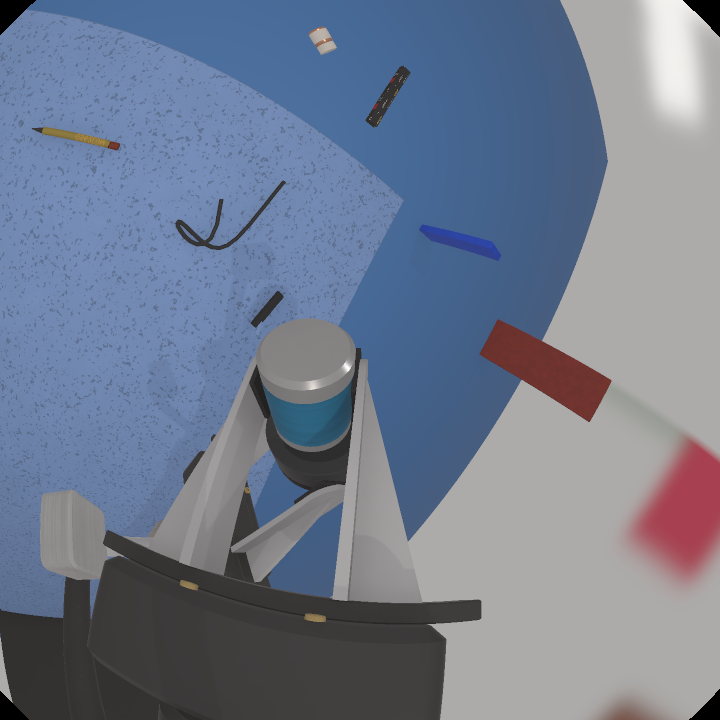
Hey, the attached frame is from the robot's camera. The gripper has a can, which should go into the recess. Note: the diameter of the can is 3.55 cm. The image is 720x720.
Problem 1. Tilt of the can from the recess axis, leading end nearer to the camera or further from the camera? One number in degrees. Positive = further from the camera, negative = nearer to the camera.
+0.8
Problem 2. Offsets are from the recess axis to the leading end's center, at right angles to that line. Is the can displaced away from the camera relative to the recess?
Yes
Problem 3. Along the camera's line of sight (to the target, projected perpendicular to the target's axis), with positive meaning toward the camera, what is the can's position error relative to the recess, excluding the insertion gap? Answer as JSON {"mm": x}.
{"mm": -1.1}
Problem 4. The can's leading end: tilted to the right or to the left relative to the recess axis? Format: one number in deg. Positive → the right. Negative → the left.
-2.3
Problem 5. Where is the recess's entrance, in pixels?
(319, 423)
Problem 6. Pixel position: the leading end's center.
(313, 419)
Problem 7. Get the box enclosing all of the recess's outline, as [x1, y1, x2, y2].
[278, 390, 362, 462]
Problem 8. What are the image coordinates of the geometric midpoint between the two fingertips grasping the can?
(314, 365)
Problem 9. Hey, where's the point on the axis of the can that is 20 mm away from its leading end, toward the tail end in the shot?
(309, 393)
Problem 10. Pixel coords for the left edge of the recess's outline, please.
(278, 430)
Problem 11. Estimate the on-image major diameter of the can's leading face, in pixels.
67 px
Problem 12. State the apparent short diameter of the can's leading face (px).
56 px
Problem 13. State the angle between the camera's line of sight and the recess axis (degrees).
32.5°
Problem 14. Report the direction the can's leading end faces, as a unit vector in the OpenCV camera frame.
[-0.06, 0.68, 0.73]
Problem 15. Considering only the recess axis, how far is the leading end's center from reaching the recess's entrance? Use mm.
2.7 mm
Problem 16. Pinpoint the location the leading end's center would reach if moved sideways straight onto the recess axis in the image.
(319, 420)
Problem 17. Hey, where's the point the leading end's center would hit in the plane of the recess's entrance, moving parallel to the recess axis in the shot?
(313, 423)
